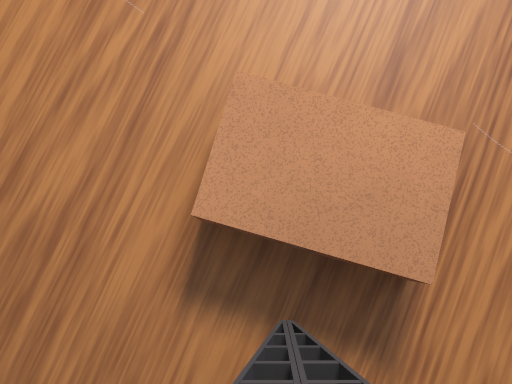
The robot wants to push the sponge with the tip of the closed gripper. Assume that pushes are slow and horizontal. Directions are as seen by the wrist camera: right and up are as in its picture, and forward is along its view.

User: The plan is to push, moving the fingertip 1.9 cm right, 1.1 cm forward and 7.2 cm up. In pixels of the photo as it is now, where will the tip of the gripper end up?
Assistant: (328, 155)

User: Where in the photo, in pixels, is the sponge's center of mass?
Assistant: (324, 179)

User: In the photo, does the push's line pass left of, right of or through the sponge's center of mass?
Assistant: Through it

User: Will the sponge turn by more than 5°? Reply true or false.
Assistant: false
